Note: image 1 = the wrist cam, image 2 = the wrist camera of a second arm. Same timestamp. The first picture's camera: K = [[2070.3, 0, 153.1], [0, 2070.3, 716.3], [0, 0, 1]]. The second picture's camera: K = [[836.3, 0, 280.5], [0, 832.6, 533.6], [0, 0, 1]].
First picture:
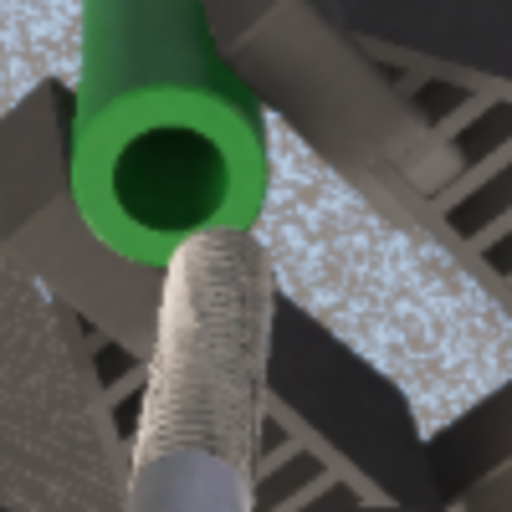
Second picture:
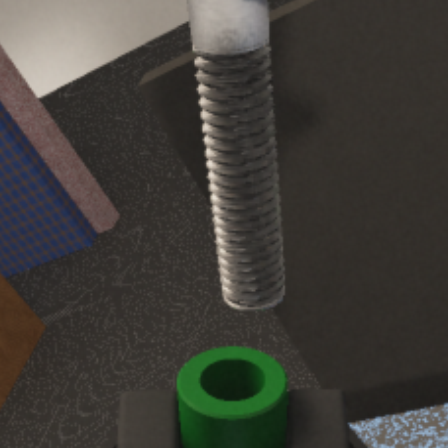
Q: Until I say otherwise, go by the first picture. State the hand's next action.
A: Tilt the held part's back end 6° to the right, pivoting on its tip. Move the held part 4 mm to the left. Then guide it straight in.
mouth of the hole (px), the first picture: [171, 179]
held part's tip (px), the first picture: [223, 272]
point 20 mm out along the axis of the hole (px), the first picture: [172, 308]
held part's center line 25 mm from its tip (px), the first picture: [194, 468]
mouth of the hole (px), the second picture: [232, 379]
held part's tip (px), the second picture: [254, 295]
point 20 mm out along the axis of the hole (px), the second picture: [229, 251]
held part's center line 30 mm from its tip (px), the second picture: [229, 24]
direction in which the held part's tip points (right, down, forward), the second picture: [0.06, 0.68, 0.73]
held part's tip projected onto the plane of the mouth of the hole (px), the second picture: [254, 389]
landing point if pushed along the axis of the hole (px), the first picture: [218, 176]
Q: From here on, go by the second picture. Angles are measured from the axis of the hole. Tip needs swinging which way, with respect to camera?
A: Away from the camera.
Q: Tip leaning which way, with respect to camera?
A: Toward the camera.
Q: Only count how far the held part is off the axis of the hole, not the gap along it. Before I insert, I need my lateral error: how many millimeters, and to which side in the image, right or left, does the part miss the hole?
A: 3 mm, right
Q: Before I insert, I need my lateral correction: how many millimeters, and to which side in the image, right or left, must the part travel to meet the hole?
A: 3 mm, left
